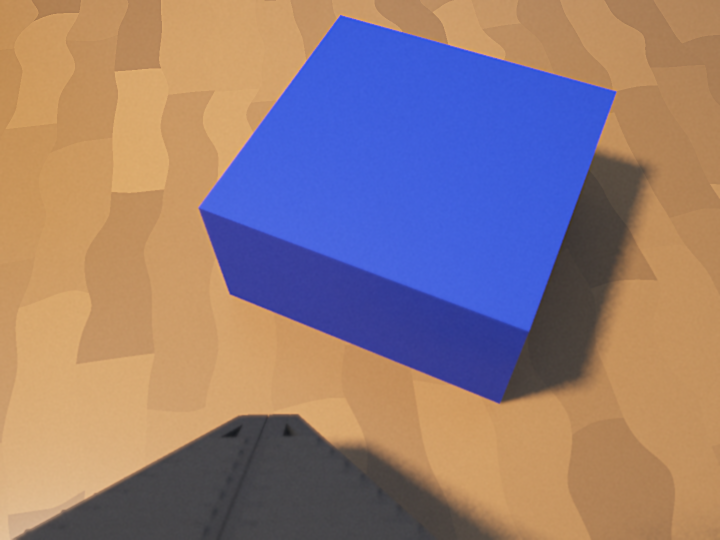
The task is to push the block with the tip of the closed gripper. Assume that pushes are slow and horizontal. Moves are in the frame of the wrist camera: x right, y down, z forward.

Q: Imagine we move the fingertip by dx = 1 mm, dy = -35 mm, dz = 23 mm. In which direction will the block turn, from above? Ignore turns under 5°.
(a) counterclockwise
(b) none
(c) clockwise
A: c

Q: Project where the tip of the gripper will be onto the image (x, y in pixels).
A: (292, 237)

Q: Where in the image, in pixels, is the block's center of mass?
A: (414, 197)
